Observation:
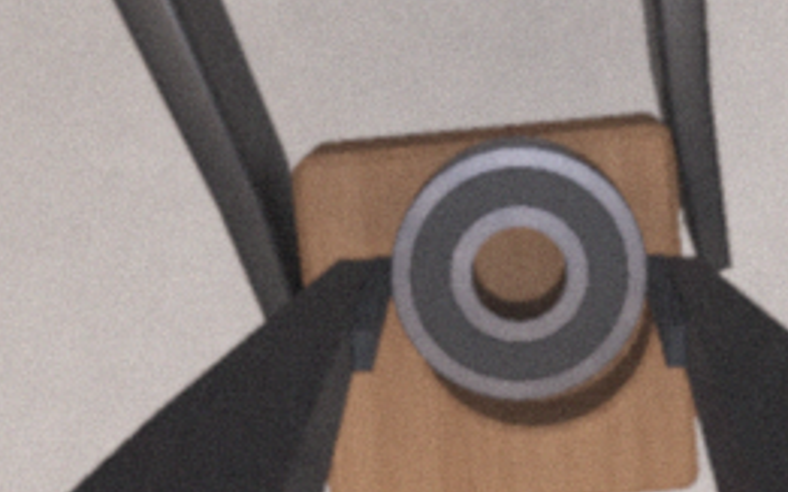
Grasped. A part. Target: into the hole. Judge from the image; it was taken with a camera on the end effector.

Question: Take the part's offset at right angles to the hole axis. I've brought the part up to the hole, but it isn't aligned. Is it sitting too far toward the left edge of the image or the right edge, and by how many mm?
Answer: The left edge, 1.9 mm
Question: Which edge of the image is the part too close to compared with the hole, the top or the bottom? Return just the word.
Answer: top
